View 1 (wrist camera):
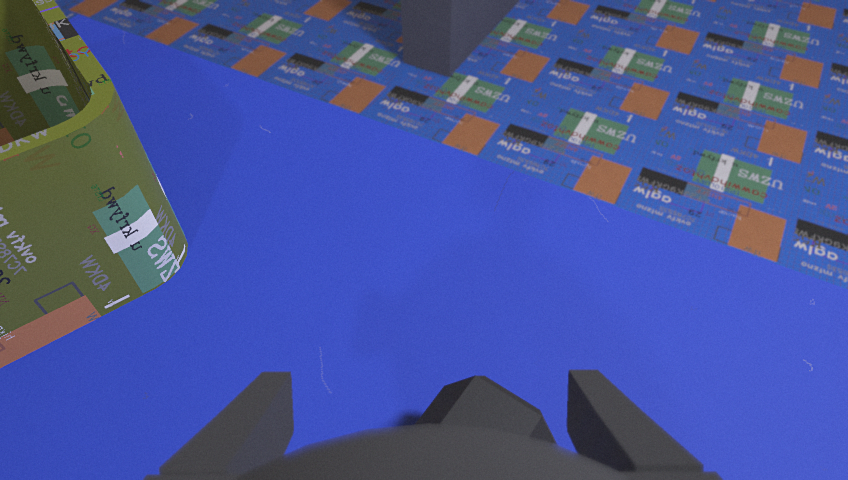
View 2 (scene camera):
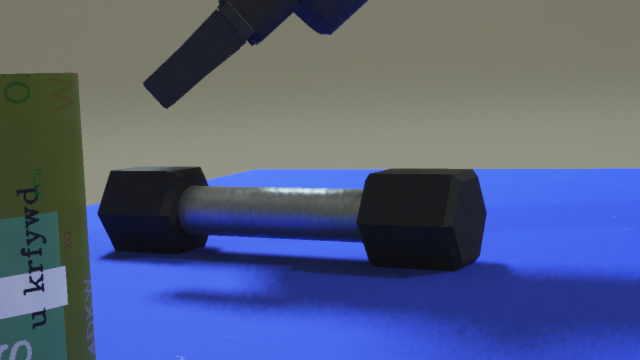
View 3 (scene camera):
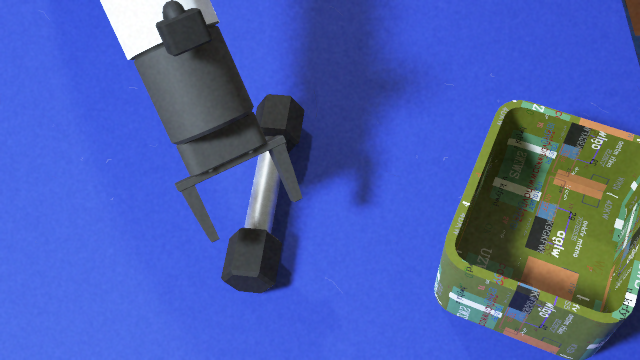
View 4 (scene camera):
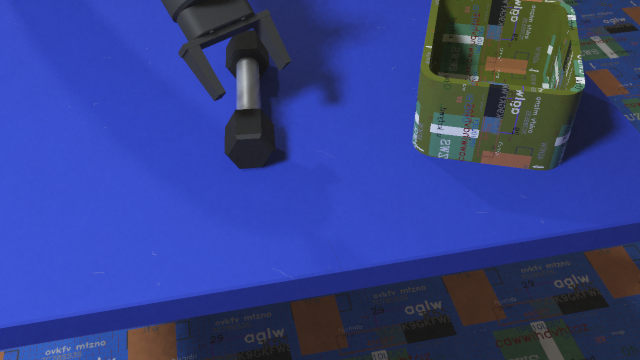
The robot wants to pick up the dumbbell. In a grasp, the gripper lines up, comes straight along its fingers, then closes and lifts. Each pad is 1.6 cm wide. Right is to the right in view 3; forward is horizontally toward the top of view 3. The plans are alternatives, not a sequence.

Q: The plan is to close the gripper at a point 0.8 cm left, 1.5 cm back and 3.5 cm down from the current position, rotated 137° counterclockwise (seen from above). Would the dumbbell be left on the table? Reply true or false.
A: true

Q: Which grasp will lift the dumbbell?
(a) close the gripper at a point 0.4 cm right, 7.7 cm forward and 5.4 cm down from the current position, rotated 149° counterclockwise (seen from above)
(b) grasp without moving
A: (a)
